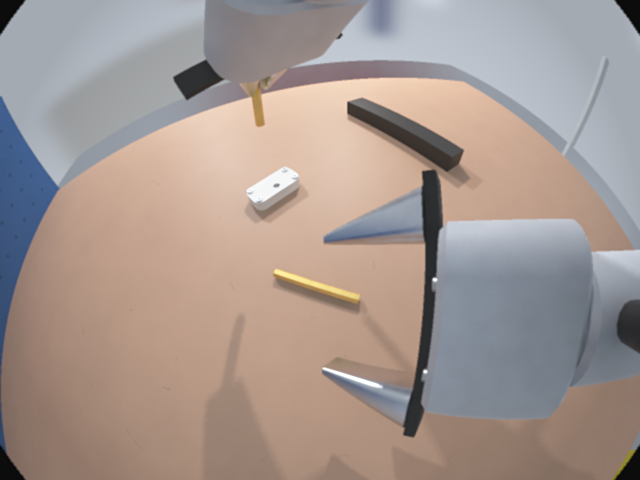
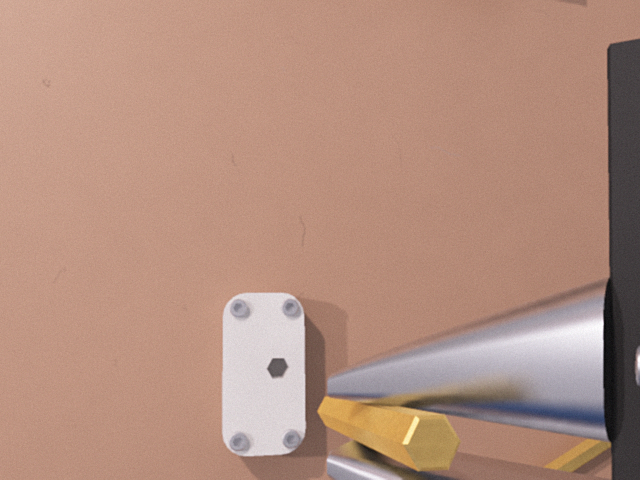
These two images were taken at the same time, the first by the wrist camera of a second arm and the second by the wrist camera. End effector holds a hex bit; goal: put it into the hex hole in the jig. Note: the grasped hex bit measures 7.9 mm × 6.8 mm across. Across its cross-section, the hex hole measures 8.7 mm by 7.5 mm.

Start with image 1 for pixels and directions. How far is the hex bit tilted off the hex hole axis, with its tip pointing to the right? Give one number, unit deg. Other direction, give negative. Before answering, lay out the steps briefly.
Tip at [260, 125]
30 mm back along its center line: [255, 92]
If it were straight, that would be at [252, 93]
The difference has a component of 3.4 px to the right
At about 1.27 px/mm, that's 3.4 / 1.27 = 2.7 mm
Its back end leans asin(2.7 / 30) = 5° that way, so its tip points to the left
So: -5
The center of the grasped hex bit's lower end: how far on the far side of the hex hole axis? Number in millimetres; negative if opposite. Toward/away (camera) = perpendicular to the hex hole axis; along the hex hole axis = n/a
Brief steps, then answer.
Tip at [260, 125], hex hole at [276, 185]
Gap along the axis ≈ 77.1 mm
Pushed straight in, it lands at [277, 189]
Its miss has a component of 4.4 px nearer to the camera
Scale that way ≈ 0.6 px/mm
Offset = 4.4 / 0.6 = 7.3 mm
So: -7.3
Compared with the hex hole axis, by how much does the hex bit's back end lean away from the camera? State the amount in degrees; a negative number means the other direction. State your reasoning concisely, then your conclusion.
If it were straight, the hex bit would be seen about 65° from end-on
It's seen about 68° from end-on
Its back end leans 68 - 65 = 3° further from the camera, so its tip points nearer to the camera
So: 3
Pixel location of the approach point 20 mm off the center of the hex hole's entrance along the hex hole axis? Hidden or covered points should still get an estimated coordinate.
[272, 171]
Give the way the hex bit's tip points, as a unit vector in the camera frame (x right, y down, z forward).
[0.00, 0.63, 0.78]
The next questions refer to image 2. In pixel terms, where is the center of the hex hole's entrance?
[278, 368]
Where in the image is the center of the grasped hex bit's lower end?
[332, 410]
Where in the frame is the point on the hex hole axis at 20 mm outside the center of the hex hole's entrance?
[283, 373]
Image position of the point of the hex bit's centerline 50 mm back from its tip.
[385, 427]
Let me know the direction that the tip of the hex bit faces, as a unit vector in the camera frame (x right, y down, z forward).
[-0.15, 0.21, 0.96]
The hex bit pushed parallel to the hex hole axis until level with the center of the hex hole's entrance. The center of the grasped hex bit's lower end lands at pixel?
[295, 377]
